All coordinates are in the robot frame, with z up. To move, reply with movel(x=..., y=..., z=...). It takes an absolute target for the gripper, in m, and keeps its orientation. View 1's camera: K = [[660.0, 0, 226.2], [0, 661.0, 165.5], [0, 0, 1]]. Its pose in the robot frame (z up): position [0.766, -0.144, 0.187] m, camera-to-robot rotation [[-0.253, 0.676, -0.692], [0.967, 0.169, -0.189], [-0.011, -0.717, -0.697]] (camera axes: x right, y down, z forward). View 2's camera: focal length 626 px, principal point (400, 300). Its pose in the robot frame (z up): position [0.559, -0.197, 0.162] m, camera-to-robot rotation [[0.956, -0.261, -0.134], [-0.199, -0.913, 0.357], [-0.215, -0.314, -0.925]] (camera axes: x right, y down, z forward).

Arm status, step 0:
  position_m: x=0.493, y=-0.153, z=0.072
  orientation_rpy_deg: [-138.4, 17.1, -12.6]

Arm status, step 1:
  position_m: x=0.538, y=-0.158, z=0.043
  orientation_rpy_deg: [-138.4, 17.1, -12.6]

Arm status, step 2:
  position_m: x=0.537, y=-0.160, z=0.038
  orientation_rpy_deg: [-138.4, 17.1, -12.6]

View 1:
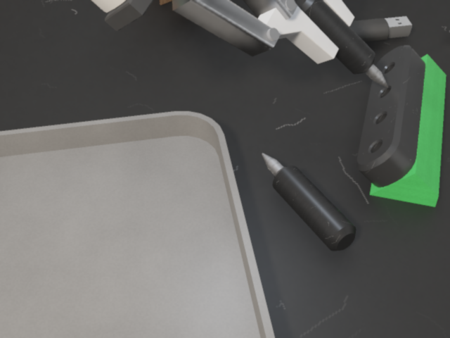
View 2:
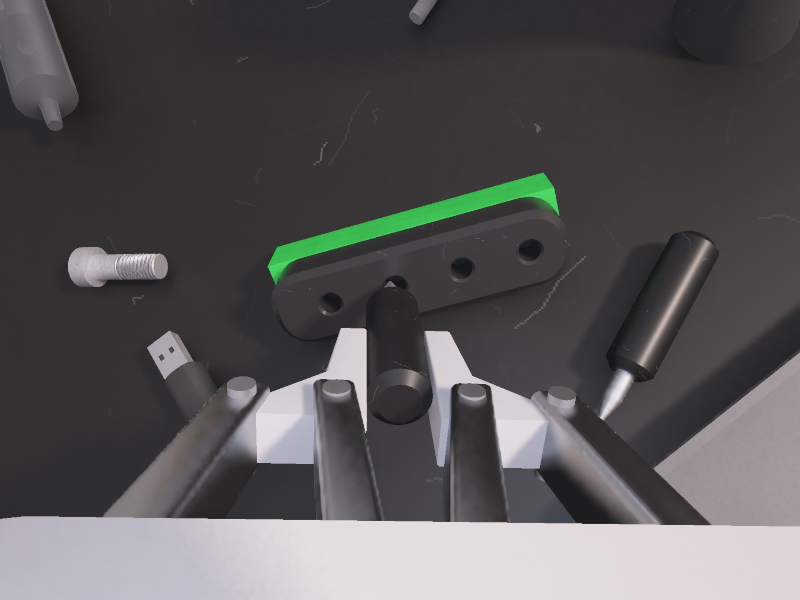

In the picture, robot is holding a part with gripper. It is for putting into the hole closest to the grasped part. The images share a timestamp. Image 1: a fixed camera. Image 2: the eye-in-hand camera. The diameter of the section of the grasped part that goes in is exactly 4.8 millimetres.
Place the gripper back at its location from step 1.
movel(x=0.538, y=-0.158, z=0.043)

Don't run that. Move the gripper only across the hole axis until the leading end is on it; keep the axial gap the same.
movel(x=0.538, y=-0.161, z=0.036)
